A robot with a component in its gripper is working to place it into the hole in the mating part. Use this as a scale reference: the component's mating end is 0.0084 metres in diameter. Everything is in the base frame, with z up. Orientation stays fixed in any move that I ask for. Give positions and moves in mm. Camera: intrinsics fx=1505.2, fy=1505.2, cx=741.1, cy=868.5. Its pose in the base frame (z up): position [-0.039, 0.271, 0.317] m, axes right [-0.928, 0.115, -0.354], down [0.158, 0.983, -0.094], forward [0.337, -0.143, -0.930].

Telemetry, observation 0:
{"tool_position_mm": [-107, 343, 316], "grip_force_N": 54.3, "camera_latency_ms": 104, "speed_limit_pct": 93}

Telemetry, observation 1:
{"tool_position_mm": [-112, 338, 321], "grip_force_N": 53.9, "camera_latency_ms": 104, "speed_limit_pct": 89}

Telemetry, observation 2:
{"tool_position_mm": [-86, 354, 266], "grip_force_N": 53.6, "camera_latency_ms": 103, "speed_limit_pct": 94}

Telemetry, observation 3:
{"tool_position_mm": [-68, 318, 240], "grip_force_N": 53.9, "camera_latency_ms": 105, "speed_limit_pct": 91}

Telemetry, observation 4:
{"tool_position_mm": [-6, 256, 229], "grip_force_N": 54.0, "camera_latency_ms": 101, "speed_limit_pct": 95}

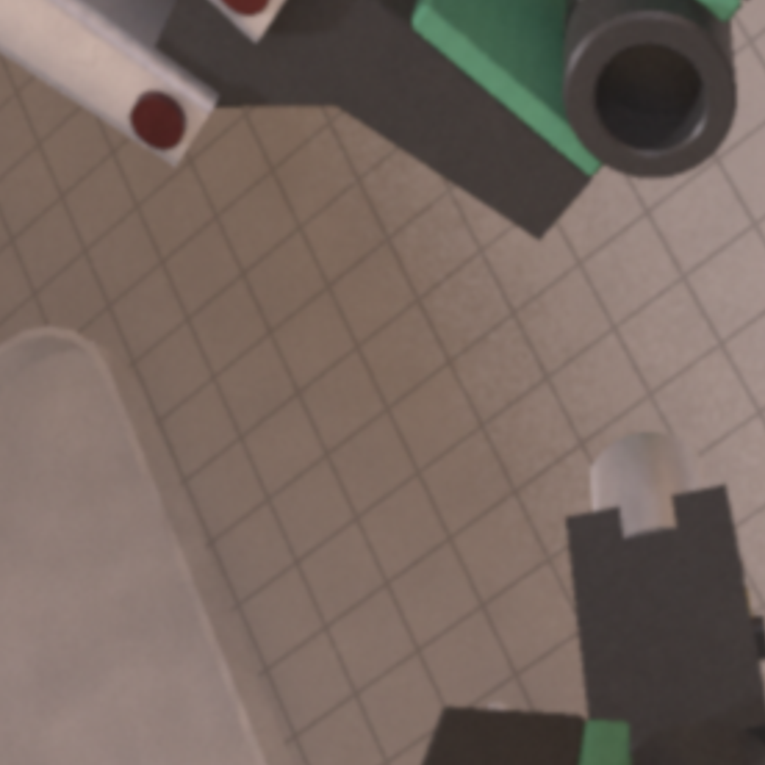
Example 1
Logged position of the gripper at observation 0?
[-107, 343, 316]

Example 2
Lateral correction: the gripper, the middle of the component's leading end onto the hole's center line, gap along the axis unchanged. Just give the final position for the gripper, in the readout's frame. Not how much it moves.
[-9, 254, 232]
